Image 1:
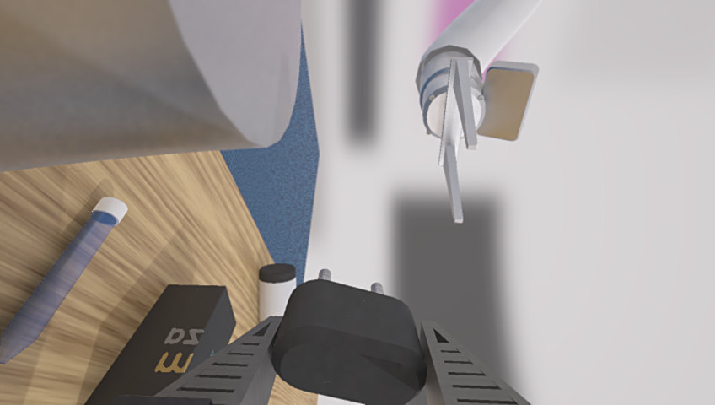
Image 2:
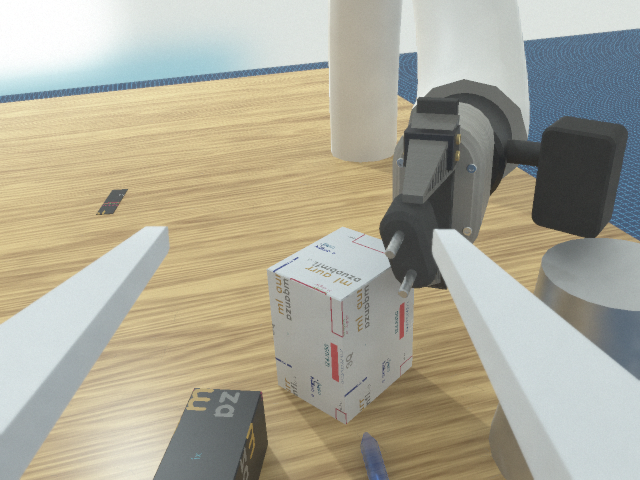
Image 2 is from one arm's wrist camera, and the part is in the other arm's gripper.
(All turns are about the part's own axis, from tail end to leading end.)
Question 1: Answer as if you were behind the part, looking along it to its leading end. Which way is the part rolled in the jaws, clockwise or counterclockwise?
clockwise
